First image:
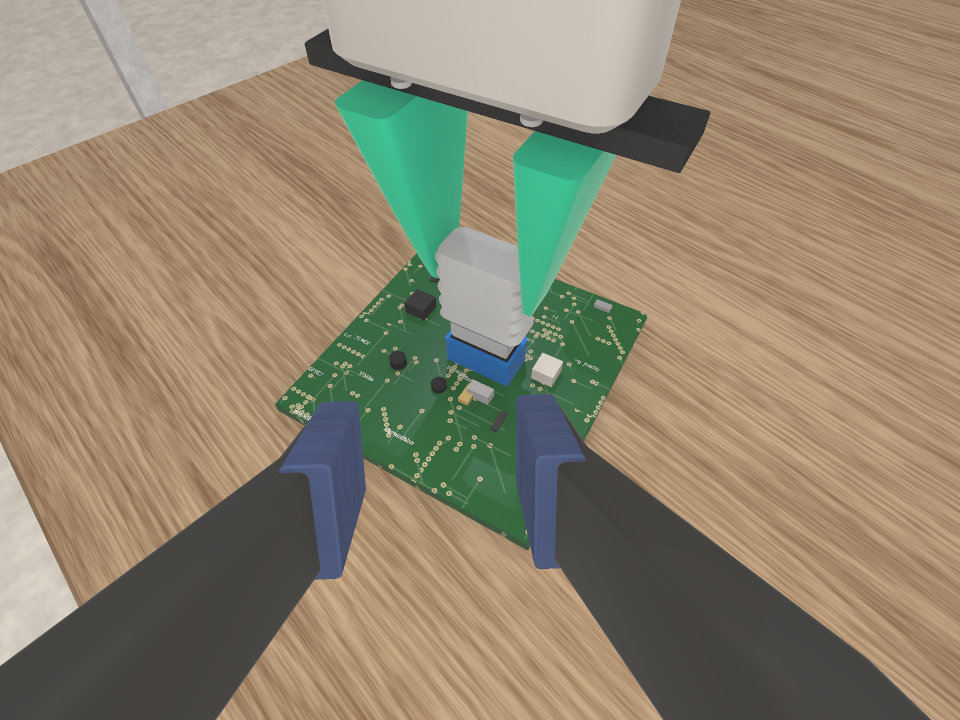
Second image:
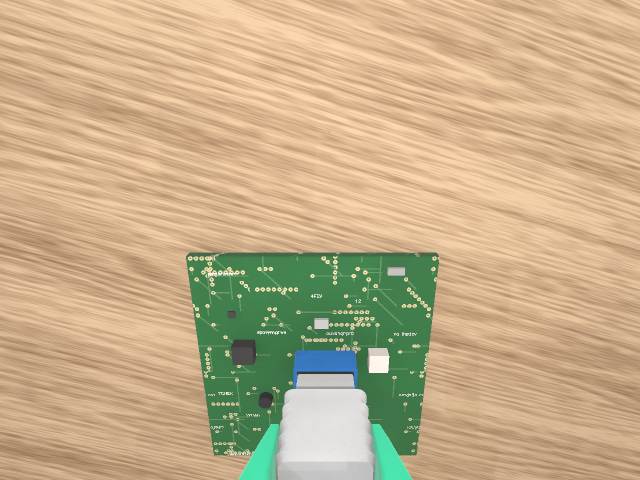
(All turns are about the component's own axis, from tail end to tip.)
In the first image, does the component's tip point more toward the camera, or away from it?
Away
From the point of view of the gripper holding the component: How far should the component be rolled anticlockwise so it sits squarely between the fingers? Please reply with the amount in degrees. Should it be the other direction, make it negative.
0
